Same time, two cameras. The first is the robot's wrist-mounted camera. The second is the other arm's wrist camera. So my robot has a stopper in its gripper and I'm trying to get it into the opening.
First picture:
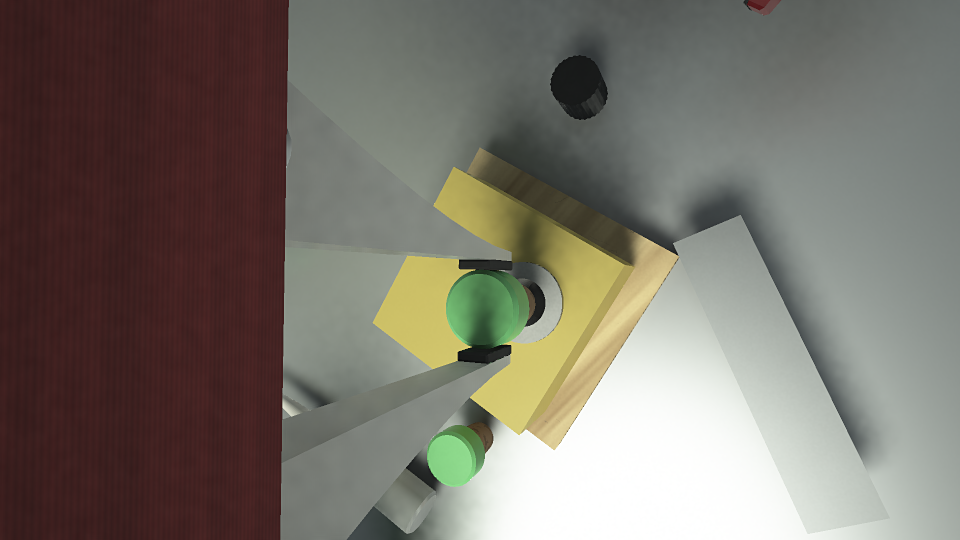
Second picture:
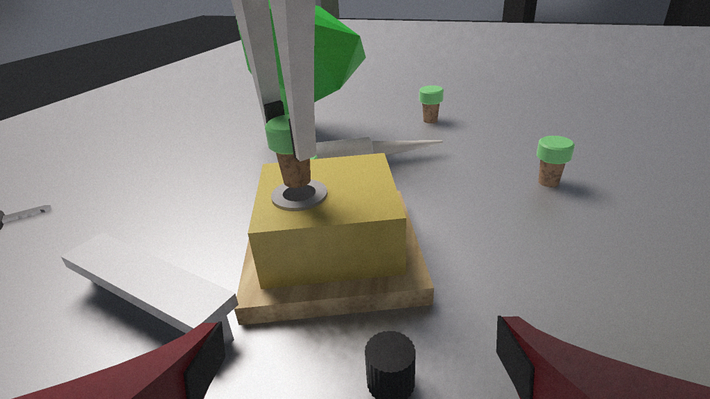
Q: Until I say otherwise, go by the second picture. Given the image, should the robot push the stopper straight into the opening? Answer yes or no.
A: Yes. It's lined up and straight, so guide it straight in.
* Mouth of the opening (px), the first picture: (522, 302)
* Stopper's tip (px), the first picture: (516, 303)
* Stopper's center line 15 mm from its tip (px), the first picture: (496, 306)
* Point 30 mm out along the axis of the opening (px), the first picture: (481, 308)
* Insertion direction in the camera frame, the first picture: [0.39, 0.01, 0.92]
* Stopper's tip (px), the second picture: (297, 181)
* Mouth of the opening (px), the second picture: (299, 192)
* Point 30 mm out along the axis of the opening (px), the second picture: (289, 124)
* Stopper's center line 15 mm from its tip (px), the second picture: (292, 147)
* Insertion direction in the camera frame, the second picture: [0.06, 0.85, 0.52]
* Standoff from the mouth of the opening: 5 mm
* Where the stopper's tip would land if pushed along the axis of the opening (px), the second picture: (299, 192)
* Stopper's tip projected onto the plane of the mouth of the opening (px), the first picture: (522, 302)
